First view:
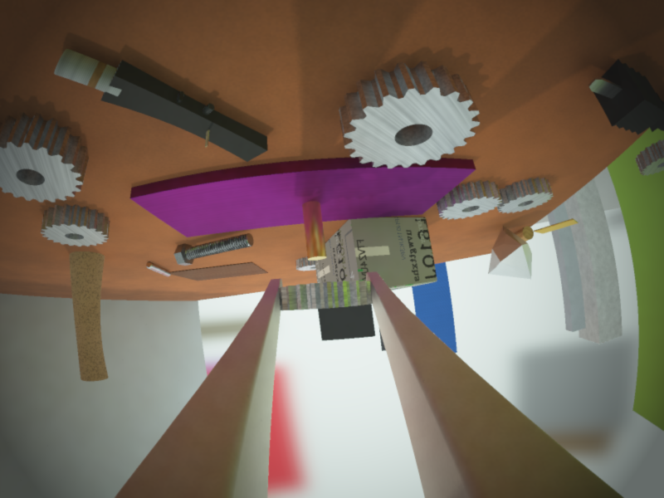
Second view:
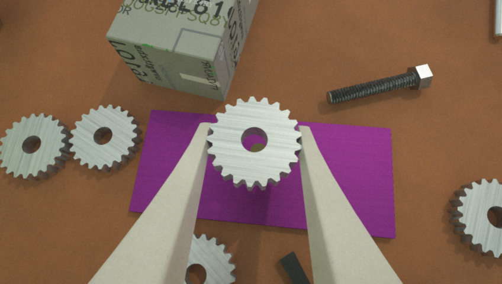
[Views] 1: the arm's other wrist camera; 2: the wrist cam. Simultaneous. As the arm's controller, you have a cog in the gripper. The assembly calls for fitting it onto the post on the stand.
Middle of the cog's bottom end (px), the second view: (254, 146)
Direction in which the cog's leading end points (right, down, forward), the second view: [-0.01, 0.33, 0.95]
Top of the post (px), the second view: (258, 151)
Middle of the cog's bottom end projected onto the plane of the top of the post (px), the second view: (255, 154)

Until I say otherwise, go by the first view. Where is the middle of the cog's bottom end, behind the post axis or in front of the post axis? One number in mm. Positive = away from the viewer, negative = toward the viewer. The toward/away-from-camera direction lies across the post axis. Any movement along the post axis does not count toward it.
-1

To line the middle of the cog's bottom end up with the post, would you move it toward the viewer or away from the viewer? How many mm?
1 mm away
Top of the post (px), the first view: (317, 258)
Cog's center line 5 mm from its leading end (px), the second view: (254, 142)

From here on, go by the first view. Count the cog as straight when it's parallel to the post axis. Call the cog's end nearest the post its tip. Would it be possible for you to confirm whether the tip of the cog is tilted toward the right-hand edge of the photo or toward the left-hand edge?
It is tilted toward the right-hand edge.

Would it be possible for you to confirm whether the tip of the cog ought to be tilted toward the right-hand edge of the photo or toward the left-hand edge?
It ought to be tilted toward the left-hand edge.
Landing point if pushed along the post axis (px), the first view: (321, 257)
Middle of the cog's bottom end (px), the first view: (324, 285)
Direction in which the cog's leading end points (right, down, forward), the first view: [-0.08, -0.98, 0.16]
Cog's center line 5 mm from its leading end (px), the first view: (325, 298)
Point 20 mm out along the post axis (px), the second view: (257, 136)

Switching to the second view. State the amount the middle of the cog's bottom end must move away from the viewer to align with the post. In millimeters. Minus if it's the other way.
+1

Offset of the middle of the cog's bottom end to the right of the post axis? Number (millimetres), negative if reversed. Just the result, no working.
-2
